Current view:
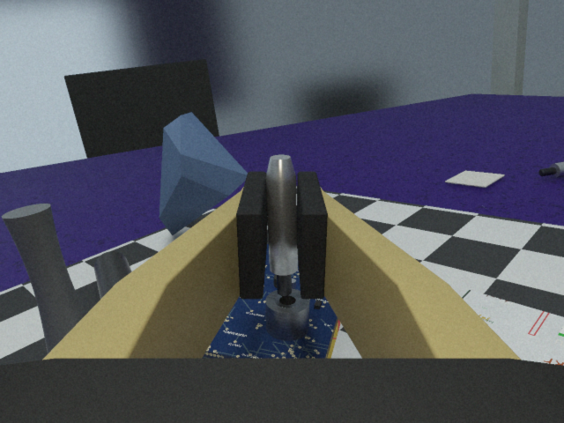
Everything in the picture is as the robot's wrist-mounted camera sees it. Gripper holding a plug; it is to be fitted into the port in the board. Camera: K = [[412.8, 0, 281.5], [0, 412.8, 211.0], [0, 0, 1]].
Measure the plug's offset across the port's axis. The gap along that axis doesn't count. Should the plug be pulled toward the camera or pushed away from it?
pulled
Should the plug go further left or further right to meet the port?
right
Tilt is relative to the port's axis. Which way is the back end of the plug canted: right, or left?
It's canted left.
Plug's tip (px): [284, 293]
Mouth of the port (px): [287, 300]
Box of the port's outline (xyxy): [279, 295, 295, 305]
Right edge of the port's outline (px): [295, 300]
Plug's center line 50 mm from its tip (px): [280, 165]
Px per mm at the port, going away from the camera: 1.5
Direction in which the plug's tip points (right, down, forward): [0.03, 0.93, 0.37]
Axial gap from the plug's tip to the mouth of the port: 1 mm
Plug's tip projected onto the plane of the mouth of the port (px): [284, 296]
